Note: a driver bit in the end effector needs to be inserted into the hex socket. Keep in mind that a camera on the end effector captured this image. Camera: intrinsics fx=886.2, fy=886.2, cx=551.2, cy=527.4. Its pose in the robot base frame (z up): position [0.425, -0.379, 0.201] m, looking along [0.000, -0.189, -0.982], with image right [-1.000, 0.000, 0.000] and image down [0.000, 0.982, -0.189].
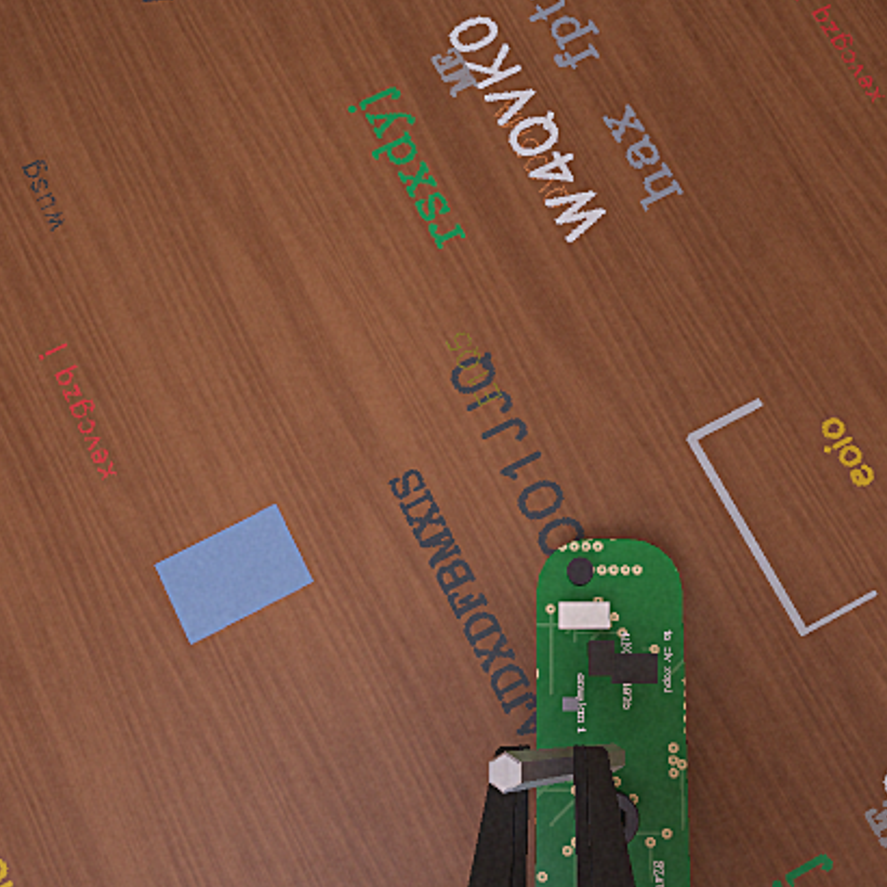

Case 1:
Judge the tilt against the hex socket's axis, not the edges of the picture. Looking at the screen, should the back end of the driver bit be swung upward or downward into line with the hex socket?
downward
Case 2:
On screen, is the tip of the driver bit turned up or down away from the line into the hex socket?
down
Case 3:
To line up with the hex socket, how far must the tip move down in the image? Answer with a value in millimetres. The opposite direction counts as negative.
12.5
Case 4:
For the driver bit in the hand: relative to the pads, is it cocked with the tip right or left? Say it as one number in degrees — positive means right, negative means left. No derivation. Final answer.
19
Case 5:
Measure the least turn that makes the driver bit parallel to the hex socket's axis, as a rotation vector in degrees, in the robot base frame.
[-2, -19, 0]
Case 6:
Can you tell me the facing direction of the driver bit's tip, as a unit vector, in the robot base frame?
[-0.32, 0.03, -0.95]
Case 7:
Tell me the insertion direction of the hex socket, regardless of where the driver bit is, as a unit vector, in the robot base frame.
[0.00, 0.00, -1.00]
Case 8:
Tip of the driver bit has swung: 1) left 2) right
2
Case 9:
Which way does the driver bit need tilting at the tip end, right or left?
Left
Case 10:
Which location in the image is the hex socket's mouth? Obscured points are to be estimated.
(612, 819)
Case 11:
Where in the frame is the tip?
(614, 757)
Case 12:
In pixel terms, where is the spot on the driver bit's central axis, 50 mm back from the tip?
(524, 769)
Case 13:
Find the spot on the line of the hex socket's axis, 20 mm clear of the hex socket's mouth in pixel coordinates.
(620, 835)
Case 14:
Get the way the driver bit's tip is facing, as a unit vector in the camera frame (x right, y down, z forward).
[0.32, 0.21, 0.93]
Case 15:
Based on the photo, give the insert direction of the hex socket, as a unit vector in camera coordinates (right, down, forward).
[0.00, 0.19, 0.98]
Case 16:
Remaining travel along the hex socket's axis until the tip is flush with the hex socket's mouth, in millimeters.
Can't tell exactly when looking along the axis: probably 0 to 11 mm. A look from the side would help.
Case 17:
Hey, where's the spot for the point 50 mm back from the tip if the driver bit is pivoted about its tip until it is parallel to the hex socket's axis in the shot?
(639, 781)
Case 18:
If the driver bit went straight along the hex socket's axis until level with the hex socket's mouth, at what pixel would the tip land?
(611, 754)
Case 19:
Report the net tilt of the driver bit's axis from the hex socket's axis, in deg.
19 degrees
